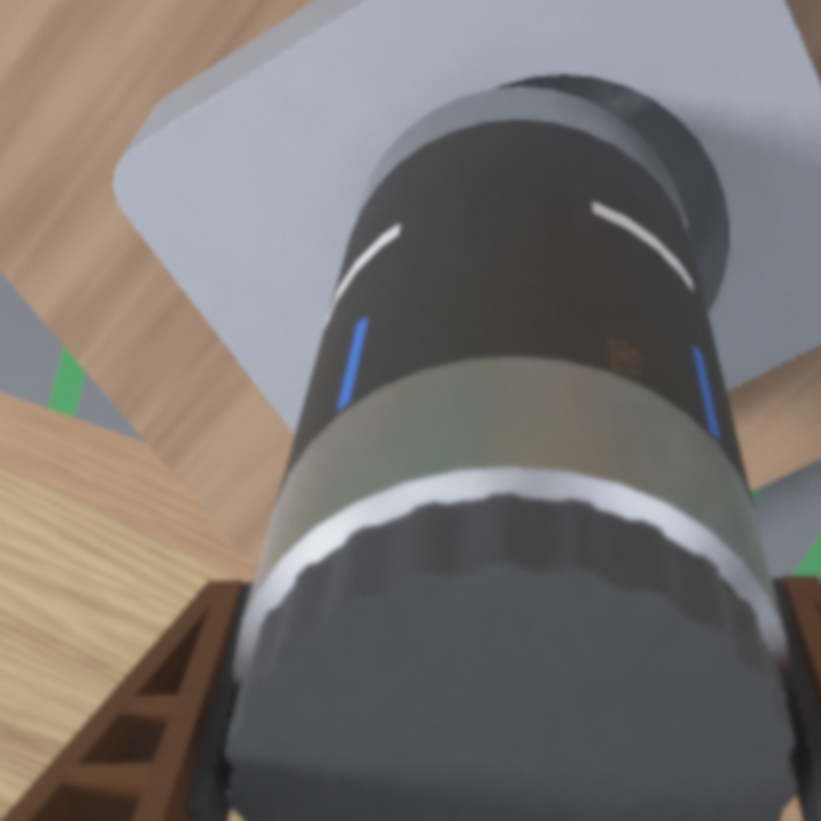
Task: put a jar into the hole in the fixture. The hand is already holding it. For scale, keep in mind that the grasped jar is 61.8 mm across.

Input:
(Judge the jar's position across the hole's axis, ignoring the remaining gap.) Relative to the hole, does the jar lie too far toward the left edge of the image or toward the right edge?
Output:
It lies too far toward the left edge.

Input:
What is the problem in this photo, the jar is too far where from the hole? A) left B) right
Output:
A

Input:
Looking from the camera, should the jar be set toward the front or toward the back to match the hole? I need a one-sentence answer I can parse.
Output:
It should be set toward the back.

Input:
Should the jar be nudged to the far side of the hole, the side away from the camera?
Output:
Yes
